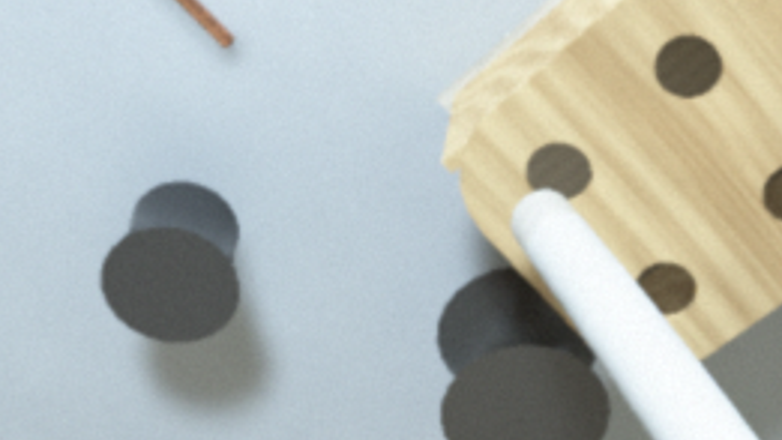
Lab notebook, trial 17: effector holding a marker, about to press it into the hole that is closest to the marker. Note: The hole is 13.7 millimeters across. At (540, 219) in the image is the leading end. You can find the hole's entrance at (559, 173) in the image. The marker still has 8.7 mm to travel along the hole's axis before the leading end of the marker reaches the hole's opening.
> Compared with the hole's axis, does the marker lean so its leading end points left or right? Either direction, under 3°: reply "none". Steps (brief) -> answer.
Leading end at (540, 219)
50 mm back along its center line: (632, 340)
If it were straight, that would be at (533, 354)
The difference has a component of 98.2 px right
At about 5.93 px/mm, that's 98.2 / 5.93 = 16.6 mm
Its tail end leans asin(16.6 / 50) = 19° that way, so its leading end points left
=> Left
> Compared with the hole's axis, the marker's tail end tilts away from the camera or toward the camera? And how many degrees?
3° toward
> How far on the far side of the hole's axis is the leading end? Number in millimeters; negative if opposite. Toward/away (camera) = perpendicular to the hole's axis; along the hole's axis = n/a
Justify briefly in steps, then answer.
Leading end at (540, 219), hole at (559, 173)
Gap along the axis ≈ 8.7 mm
Pushed straight in, it lands at (541, 199)
Its miss has a component of 26.9 px away from the camera
Scale that way ≈ 4.54 px/mm
Offset = 26.9 / 4.54 = 5.9 mm
=> 5.9
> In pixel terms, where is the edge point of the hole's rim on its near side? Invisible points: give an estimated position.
(559, 142)
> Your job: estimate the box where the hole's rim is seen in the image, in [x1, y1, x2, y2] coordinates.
[525, 142, 592, 204]
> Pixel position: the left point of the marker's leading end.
(514, 221)
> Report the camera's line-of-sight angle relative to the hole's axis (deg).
24
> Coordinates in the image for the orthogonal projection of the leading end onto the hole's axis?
(558, 192)
